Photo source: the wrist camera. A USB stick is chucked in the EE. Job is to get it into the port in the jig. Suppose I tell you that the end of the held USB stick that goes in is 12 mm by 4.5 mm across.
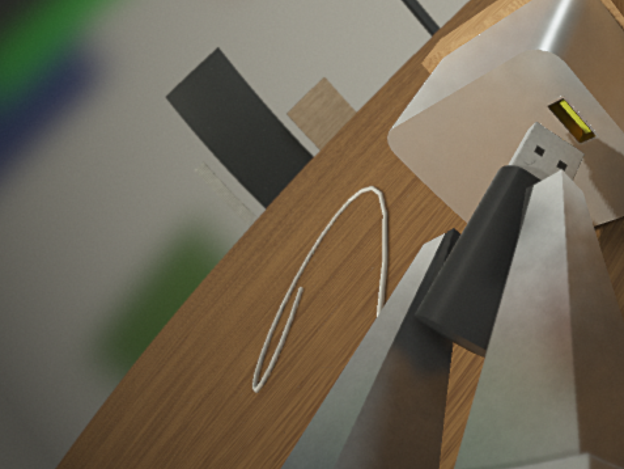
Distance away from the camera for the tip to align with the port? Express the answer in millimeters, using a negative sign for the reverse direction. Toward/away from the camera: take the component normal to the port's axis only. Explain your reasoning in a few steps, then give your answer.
Tip at [556, 141], port at [572, 121]
Gap along the axis ≈ 9.4 mm
Pushed straight in, it lands at [565, 113]
Its miss has a component of 5.3 px nearer to the camera
Scale that way ≈ 3.45 px/mm
Offset = 5.3 / 3.45 = 1.5 mm
=> 1.5
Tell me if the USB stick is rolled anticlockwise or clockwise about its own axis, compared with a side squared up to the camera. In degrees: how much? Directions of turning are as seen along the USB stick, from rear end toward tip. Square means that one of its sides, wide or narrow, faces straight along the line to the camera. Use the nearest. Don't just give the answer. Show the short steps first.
Across its tip, its midline runs from [532, 125] to [580, 157]
Square to the camera, that would run from [530, 128] to [582, 154]
So it's rolled about 13° clockwise
=> 13° clockwise
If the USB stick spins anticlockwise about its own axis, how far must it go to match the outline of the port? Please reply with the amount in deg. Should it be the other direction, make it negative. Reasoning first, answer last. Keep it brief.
Across its tip, its midline runs from [532, 125] to [580, 157]
Matched to the port, that would run from [537, 122] to [574, 160]
So it's rolled about 20° anticlockwise
=> -20
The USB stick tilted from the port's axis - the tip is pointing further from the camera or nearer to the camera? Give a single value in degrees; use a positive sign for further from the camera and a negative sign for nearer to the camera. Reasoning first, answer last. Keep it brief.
If it were straight, the USB stick would be seen about 44° from end-on
It's seen about 55° from end-on
Its rear end leans 55 - 44 = 11° further from the camera, so its tip points nearer to the camera
=> -11
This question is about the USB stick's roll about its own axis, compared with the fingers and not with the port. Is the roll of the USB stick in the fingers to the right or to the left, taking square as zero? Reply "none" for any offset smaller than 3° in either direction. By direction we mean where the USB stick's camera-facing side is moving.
Left
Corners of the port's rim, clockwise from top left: [546, 106], [563, 97], [596, 136], [580, 143]
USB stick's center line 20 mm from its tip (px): [516, 220]
